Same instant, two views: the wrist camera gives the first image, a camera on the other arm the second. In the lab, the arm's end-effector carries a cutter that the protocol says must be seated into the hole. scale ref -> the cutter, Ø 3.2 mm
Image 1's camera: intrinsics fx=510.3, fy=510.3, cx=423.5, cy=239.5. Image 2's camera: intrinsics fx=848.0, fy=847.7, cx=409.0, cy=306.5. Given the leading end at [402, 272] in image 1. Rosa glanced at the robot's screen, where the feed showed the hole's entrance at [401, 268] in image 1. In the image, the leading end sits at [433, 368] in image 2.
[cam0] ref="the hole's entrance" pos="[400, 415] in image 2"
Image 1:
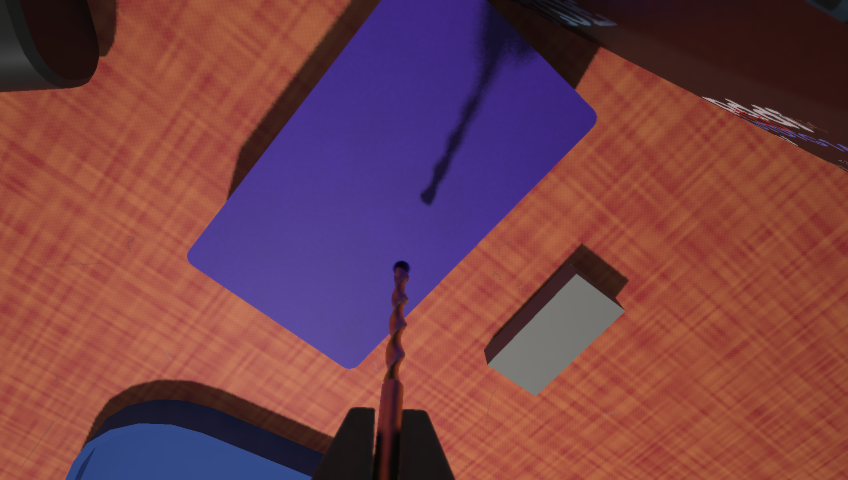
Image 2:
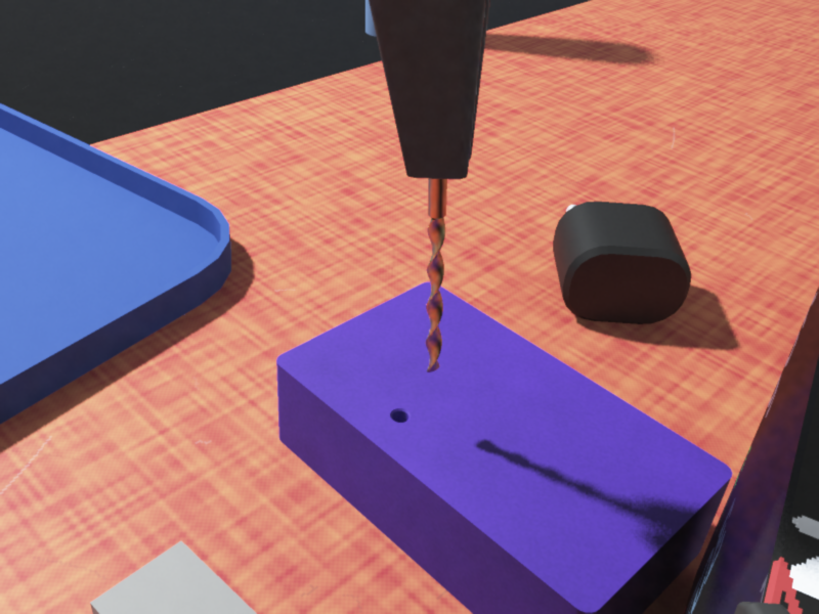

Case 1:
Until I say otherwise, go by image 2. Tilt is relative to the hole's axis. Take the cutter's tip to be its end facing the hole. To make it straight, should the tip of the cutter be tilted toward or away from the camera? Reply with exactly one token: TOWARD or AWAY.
AWAY

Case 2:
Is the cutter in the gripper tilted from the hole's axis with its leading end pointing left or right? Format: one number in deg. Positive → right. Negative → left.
4

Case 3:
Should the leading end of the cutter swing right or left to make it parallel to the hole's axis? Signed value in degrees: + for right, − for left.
-4

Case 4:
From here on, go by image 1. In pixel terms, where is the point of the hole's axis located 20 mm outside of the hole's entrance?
[400, 312]

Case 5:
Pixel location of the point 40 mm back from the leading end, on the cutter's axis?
[389, 421]

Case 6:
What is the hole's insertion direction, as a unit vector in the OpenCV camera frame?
[-0.03, -0.38, 0.92]

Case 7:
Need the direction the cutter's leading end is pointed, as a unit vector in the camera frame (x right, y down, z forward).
[0.00, -0.44, 0.90]

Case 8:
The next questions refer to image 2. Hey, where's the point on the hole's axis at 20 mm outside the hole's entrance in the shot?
[406, 338]

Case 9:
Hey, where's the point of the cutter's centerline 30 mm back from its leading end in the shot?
[436, 232]

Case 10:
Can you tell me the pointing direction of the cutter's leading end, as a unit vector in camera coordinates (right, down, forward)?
[0.00, 0.83, 0.56]

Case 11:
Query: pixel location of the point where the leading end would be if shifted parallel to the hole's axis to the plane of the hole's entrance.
[427, 419]

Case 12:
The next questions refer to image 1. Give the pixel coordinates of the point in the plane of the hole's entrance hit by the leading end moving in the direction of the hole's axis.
[403, 246]

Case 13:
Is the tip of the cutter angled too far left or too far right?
Too far right

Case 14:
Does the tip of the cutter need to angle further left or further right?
Further left

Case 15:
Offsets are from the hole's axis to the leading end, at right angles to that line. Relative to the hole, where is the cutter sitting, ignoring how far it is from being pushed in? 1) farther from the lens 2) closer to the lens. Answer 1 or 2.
2

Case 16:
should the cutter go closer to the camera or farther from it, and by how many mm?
farther from the camera, 5.6 mm
